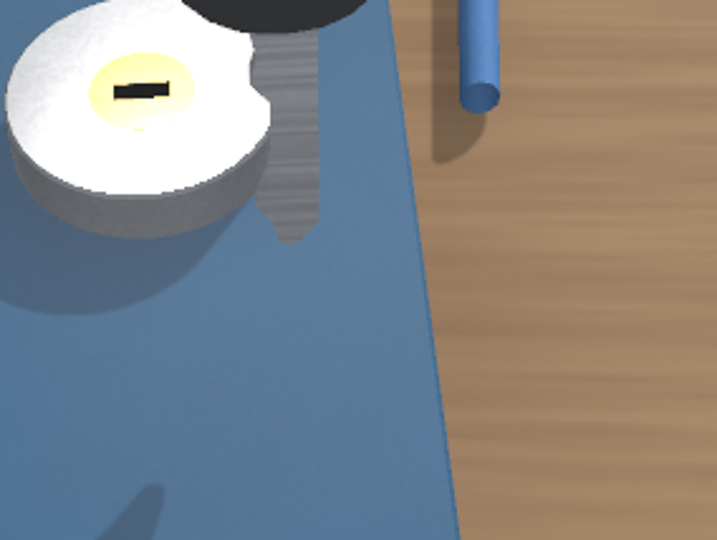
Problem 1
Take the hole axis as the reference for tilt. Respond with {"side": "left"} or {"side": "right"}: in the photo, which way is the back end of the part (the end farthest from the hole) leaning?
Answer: {"side": "left"}
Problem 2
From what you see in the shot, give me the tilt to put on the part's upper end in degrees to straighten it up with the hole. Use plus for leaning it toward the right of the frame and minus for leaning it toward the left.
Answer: 1.8°
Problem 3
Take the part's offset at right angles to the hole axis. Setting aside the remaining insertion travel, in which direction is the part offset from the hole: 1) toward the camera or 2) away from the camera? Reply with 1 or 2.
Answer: 1
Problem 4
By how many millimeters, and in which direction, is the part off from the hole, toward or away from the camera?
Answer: 28 mm toward the camera
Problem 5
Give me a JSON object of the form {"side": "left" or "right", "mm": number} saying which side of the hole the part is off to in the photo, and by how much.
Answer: {"side": "right", "mm": 15}
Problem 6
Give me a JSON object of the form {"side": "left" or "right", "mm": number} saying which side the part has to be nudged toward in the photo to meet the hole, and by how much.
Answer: {"side": "left", "mm": 15}
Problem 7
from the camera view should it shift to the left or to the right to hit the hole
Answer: to the left
